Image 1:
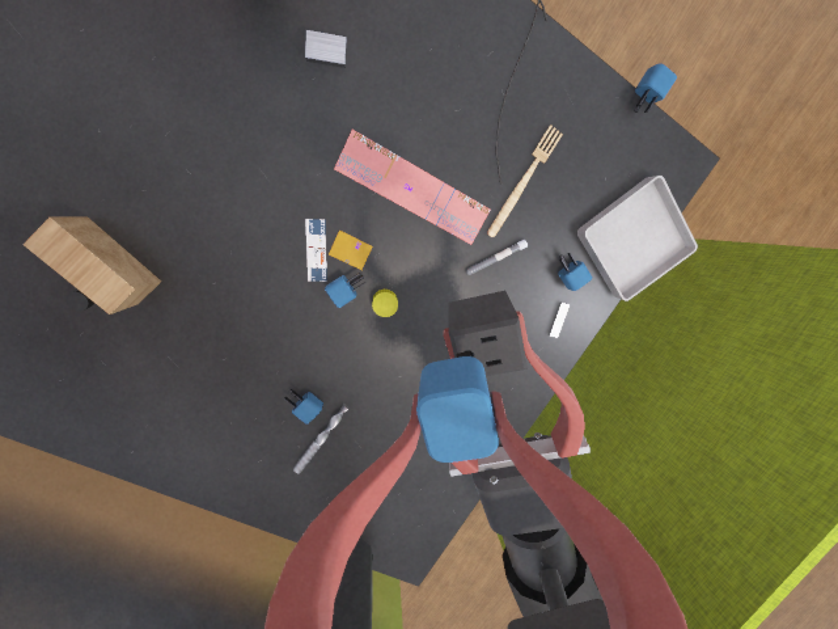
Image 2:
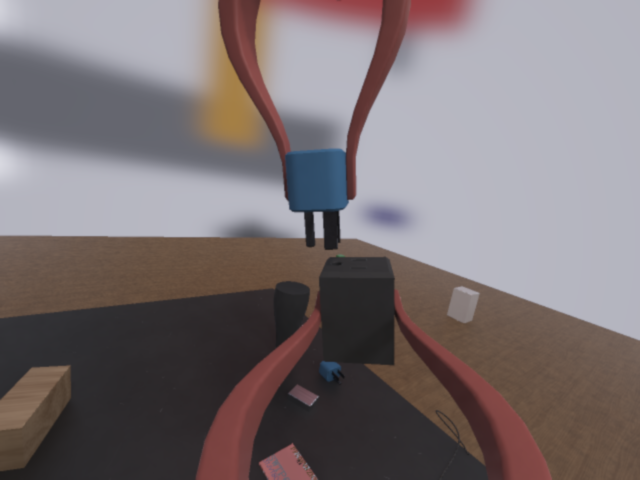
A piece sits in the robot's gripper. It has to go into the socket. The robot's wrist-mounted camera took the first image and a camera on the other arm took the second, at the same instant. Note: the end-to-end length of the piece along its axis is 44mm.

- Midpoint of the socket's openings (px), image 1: (480, 353)
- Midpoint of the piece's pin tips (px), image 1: (455, 367)
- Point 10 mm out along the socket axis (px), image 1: (482, 363)
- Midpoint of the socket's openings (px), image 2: (348, 263)
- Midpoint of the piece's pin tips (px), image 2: (322, 246)
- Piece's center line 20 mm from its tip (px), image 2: (320, 205)
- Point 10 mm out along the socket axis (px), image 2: (347, 243)
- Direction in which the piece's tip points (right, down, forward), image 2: [0.05, 0.97, 0.22]
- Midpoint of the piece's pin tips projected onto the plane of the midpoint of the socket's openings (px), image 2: (323, 263)
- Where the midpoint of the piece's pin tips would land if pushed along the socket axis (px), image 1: (454, 358)
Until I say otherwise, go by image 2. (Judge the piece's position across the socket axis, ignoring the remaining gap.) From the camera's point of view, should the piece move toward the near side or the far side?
Toward the near side.
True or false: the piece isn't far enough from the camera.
False
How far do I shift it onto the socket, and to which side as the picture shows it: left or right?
12.3 mm to the right
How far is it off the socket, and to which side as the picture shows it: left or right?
12.3 mm to the left
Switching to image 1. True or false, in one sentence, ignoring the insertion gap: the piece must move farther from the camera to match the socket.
False, it must not move farther from the camera.
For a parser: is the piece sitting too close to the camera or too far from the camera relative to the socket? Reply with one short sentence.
It is too far from the camera.
